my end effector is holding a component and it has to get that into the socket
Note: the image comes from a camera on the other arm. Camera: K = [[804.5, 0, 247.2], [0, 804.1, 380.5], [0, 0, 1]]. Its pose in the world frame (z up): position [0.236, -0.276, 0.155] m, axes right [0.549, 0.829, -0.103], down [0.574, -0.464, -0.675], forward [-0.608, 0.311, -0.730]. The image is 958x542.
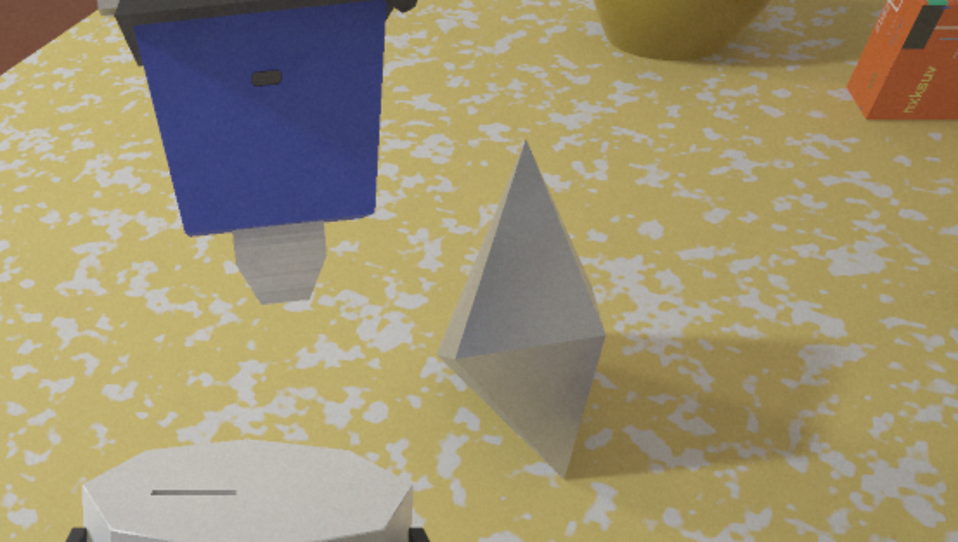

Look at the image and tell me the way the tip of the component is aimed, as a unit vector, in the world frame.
[0.54, -0.33, -0.78]
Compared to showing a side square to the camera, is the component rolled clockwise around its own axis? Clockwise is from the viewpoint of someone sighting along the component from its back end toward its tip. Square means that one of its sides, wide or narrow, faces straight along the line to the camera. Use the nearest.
No
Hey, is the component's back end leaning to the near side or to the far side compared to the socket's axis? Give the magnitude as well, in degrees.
Far side, 3.8°
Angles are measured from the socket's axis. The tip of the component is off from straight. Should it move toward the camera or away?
away
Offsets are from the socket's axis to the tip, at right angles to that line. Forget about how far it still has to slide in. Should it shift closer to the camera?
No
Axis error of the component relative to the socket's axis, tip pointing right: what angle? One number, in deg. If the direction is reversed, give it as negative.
+6.0
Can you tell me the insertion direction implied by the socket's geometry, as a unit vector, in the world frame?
[0.44, -0.39, -0.81]
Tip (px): (285, 302)
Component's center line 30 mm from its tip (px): (259, 43)
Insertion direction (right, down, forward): [0.00, 0.98, 0.20]
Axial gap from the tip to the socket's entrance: 26 mm
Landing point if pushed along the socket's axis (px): (283, 504)
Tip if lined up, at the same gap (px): (191, 298)
